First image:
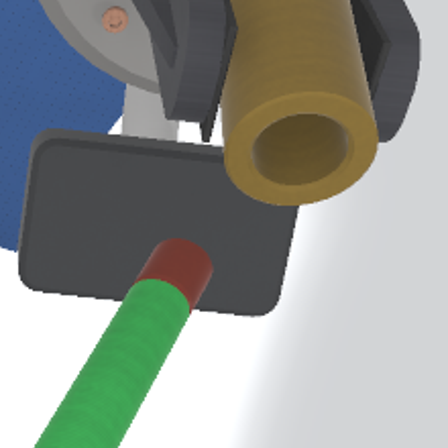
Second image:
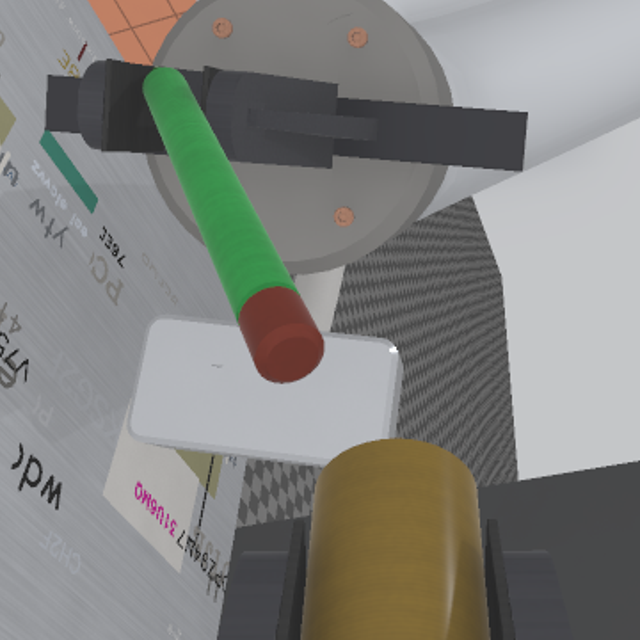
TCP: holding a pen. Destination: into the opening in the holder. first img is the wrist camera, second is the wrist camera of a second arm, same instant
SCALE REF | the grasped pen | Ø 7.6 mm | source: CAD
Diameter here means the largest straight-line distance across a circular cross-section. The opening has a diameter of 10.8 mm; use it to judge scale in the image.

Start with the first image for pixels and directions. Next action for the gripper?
Tilt the pen's tail end 18.9° to the right and 10.4° away from the viewer, pivoting on its leading end. Shift the pen 14 mm to the right and 9 mm toward the viewer. Then guide it straight in.
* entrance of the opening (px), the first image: (300, 153)
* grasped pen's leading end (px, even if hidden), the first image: (184, 259)
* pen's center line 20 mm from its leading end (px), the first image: (126, 361)
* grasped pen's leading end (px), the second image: (292, 359)
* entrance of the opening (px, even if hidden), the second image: (395, 493)
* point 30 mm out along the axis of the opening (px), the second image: (396, 315)
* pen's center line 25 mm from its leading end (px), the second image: (239, 245)
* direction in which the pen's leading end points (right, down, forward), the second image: [0.38, 0.45, -0.81]
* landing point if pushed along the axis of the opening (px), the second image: (286, 405)
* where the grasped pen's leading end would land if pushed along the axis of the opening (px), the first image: (183, 221)
